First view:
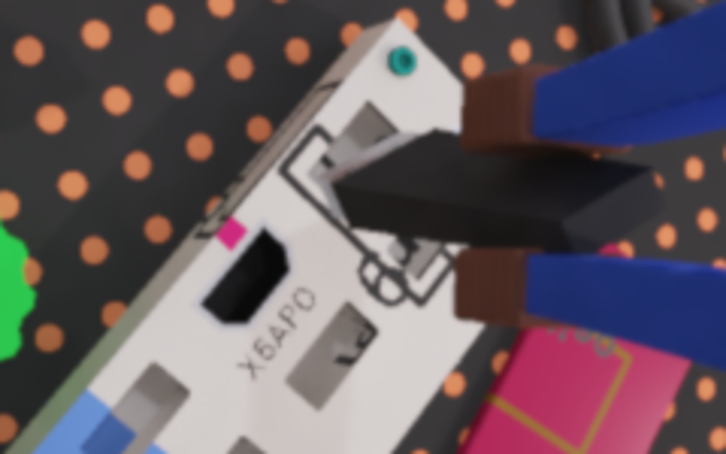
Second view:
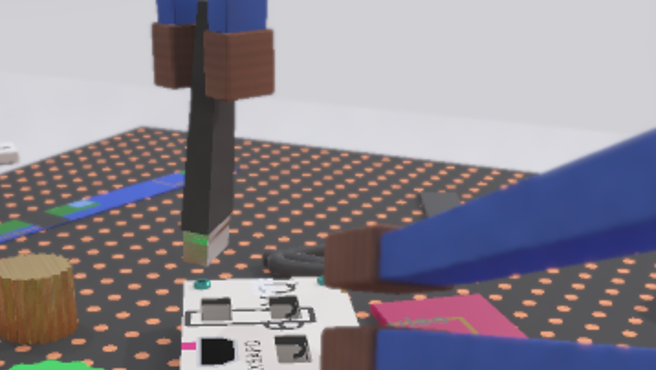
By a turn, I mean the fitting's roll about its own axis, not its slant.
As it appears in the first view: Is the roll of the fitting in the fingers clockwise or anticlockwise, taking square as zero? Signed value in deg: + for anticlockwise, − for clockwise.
30.8

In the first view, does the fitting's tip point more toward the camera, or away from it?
Away

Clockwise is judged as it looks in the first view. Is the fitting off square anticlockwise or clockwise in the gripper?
Anticlockwise

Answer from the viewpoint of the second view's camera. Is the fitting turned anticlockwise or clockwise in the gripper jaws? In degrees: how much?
Anticlockwise, 30.8°
